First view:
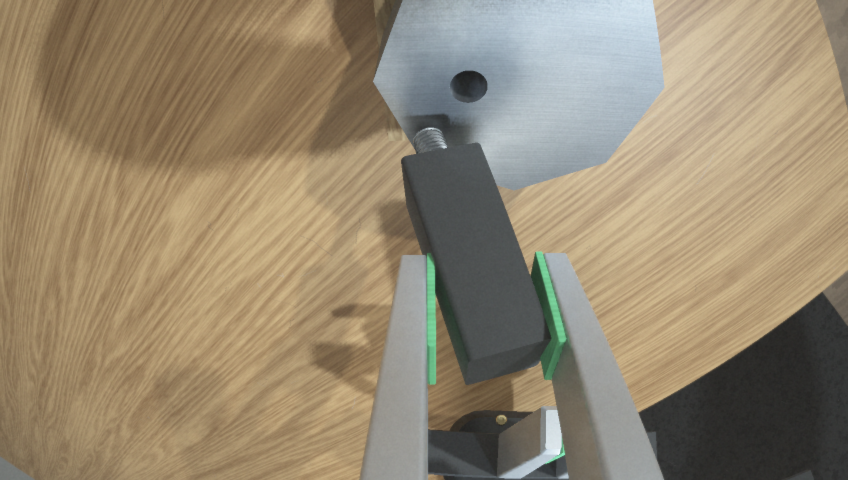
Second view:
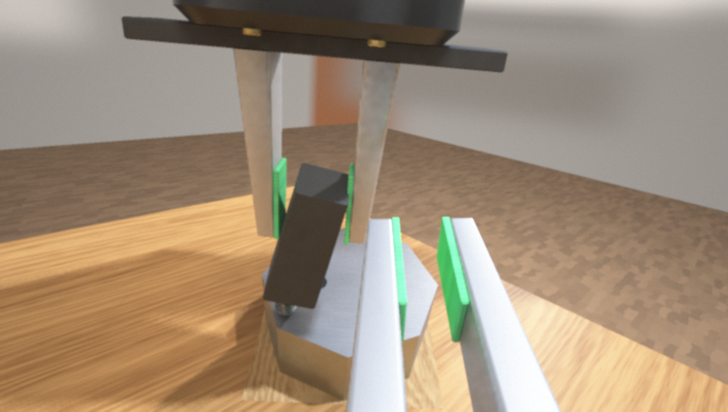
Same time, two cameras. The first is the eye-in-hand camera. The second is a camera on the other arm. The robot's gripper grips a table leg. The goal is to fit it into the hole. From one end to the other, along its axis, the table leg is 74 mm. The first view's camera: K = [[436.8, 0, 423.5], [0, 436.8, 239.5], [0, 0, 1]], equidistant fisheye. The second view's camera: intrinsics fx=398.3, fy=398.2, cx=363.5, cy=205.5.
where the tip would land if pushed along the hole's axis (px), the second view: (285, 308)
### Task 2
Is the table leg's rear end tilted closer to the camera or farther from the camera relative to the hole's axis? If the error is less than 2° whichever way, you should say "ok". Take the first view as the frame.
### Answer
farther
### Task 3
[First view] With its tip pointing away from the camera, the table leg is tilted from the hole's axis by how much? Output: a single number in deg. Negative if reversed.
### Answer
-6
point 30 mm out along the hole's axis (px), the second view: (316, 235)
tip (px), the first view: (428, 138)
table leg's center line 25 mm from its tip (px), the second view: (296, 272)
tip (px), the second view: (285, 306)
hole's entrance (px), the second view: (315, 282)
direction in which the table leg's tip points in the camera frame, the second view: [-0.30, 0.73, 0.61]
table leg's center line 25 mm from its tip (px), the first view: (449, 197)
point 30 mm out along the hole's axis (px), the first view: (478, 149)
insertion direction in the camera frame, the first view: [0.00, -0.76, 0.65]
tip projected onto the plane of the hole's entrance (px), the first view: (428, 136)
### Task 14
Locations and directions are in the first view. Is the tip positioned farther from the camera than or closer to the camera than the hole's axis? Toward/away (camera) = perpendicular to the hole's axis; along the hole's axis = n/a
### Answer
farther
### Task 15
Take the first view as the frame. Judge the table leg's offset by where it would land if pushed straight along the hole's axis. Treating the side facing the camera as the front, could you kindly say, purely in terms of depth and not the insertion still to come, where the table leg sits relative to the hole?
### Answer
Behind it
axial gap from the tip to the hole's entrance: 0.0012 m
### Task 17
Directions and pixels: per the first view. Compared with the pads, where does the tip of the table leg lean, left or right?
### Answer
left
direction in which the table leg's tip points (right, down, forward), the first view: [-0.23, -0.79, 0.57]
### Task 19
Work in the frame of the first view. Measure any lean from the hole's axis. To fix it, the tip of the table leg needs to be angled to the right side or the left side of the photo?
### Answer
It needs to be angled to the right side.
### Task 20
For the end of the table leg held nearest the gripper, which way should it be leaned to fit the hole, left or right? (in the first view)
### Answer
left
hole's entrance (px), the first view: (468, 86)
